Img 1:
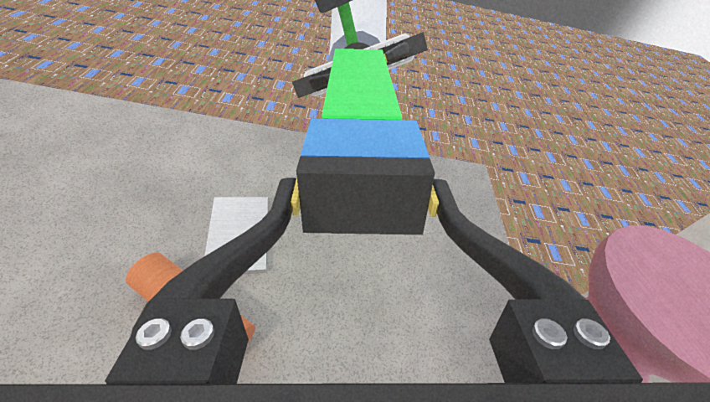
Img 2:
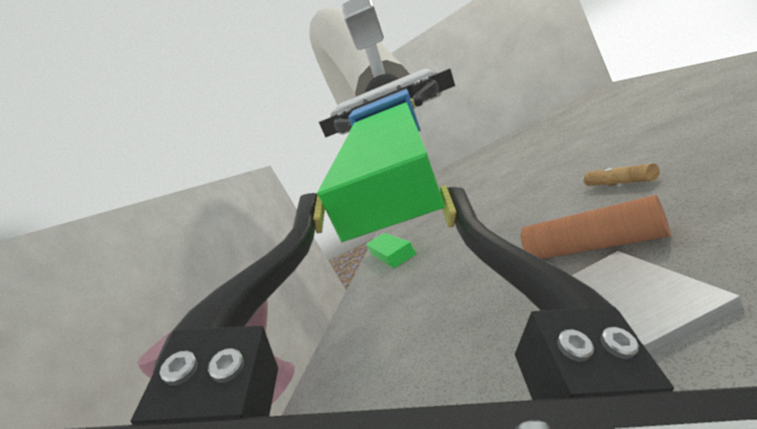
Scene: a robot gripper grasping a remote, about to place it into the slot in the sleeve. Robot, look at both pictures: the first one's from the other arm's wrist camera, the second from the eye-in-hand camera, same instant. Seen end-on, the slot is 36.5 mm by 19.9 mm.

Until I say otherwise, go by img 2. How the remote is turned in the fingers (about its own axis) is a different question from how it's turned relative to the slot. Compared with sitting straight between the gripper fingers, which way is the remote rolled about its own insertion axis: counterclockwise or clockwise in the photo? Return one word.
counterclockwise
